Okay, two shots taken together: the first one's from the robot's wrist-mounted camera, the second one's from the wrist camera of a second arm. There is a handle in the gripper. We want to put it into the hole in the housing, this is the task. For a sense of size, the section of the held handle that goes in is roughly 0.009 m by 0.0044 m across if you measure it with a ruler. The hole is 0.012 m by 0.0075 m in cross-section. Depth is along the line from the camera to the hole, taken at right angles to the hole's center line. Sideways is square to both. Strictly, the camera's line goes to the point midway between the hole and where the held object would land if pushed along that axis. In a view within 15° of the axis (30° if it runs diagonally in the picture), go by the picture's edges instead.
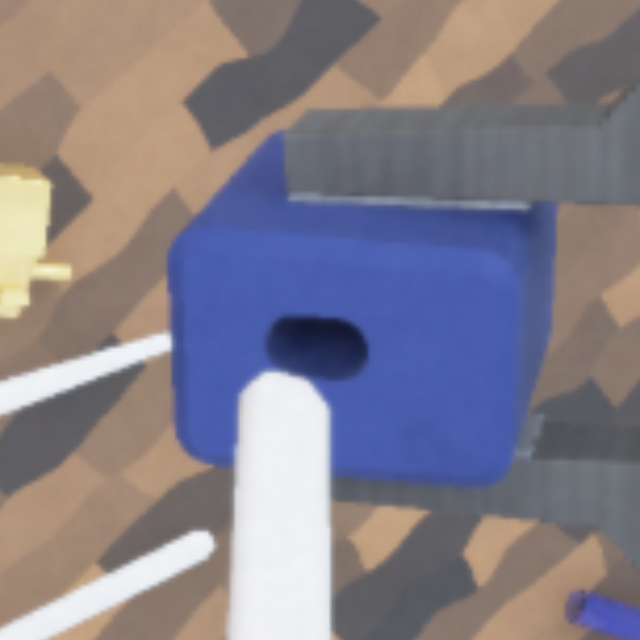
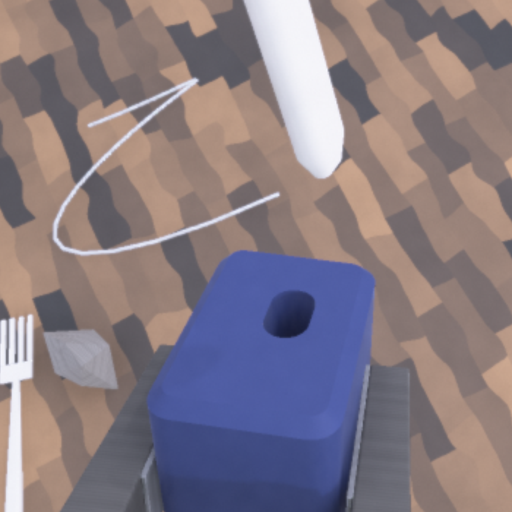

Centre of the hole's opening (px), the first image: [316, 348]
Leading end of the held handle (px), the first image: [284, 386]
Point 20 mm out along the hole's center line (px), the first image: [280, 408]
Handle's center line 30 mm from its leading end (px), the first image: [280, 566]
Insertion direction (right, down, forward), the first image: [0.07, -0.49, 0.87]
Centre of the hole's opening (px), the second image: [289, 313]
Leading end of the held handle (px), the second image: [327, 166]
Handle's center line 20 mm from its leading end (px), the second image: [289, 41]
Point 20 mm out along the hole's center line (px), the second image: [288, 211]
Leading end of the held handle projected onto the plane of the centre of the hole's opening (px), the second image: [324, 329]
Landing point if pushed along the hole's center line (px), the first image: [340, 295]

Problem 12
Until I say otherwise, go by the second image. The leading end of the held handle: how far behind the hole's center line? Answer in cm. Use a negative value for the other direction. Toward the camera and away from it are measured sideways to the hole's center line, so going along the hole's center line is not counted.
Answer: -0.4

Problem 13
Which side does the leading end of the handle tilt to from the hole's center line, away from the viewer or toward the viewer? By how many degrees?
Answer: Away, 8°

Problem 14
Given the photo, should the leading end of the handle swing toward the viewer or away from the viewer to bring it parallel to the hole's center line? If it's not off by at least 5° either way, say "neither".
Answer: Toward

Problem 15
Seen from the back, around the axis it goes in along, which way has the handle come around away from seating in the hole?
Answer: Clockwise

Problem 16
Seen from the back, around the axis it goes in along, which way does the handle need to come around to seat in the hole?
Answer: Counterclockwise

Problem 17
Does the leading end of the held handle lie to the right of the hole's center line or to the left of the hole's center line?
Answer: Right

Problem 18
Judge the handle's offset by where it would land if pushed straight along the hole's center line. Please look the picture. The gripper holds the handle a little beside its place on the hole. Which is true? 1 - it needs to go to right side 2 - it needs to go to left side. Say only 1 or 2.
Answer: 2

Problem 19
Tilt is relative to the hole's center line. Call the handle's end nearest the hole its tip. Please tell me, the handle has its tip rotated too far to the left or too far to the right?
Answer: Too far to the right.
